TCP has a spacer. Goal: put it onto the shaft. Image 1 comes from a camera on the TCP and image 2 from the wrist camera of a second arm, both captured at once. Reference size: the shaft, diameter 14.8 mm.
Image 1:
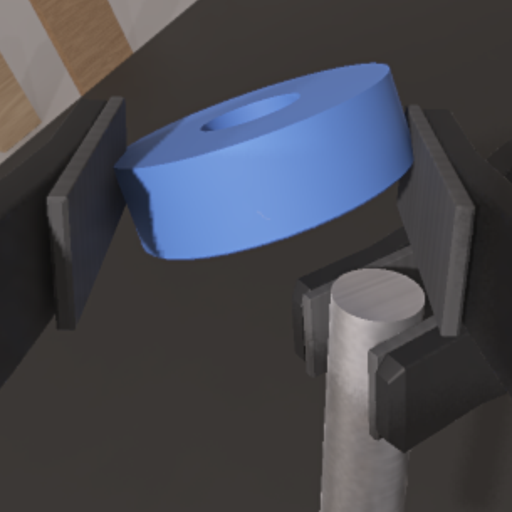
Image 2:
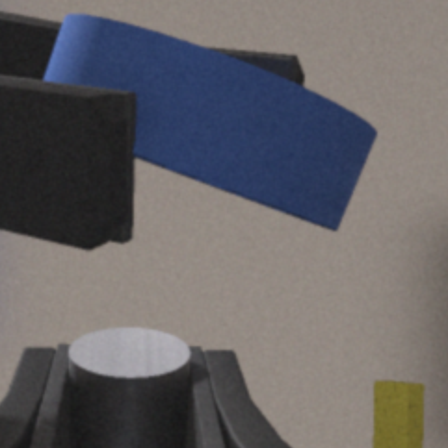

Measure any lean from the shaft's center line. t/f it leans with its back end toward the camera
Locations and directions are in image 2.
false

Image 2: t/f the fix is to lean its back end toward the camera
true

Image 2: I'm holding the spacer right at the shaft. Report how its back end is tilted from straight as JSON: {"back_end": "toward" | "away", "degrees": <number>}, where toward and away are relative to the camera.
{"back_end": "away", "degrees": 12}

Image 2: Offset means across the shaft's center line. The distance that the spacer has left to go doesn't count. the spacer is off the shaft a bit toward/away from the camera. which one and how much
away, 15 mm

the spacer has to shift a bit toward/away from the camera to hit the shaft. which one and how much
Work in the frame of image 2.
toward, 15 mm

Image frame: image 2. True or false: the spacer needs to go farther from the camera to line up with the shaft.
False

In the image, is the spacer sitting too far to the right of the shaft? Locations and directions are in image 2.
Yes

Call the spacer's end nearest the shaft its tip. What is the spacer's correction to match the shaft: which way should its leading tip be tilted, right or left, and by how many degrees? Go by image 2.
Right, 19 degrees

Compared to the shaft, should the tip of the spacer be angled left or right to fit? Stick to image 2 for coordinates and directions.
Right.
